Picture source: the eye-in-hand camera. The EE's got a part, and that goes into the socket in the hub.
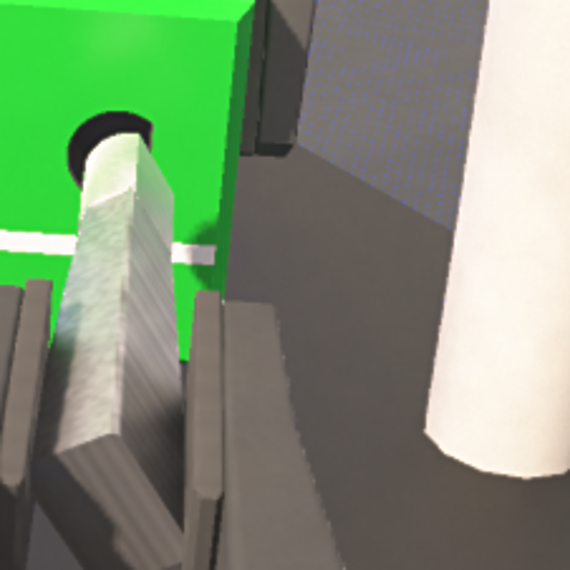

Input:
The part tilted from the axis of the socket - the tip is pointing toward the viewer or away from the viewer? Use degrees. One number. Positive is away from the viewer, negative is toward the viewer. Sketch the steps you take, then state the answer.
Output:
Tip at (132, 172)
30 mm back along its center line: (114, 418)
If it were straight, that would be at (117, 387)
The difference has a component of 32.8 px away from the viewer
At about 14.09 px/mm, that's 32.8 / 14.09 = 2.3 mm
Its rear end leans asin(2.3 / 30) = 4° that way, so its tip points toward the viewer
=> -4
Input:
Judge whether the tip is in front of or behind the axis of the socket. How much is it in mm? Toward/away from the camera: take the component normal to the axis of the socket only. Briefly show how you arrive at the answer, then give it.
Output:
Tip at (132, 172), socket at (118, 158)
Gap along the axis ≈ 8.4 mm
Pushed straight in, it lands at (135, 127)
Its miss has a component of 31.6 px toward the viewer
Scale that way ≈ 11.31 px/mm
Offset = 31.6 / 11.31 = 2.8 mm
=> 2.8 mm in front
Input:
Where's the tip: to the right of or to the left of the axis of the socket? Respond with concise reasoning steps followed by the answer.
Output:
Tip at (132, 172), socket at (118, 158)
Gap along the axis ≈ 8.4 mm
Pushed straight in, it lands at (135, 127)
Its miss has a component of 15.2 px to the right
Scale that way ≈ 12.43 px/mm
Offset = 15.2 / 12.43 = 1.2 mm
=> right
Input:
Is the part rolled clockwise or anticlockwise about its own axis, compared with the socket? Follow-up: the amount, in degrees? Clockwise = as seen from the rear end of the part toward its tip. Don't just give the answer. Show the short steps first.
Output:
Across its tip, its midline runs from (99, 186) to (165, 158)
Matched to the socket, that would run from (95, 169) to (169, 175)
So it's rolled about 31° anticlockwise
=> 31° anticlockwise
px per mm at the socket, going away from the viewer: 11.2
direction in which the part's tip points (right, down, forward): [0.01, -0.49, 0.87]
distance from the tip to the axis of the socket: 3.0 mm
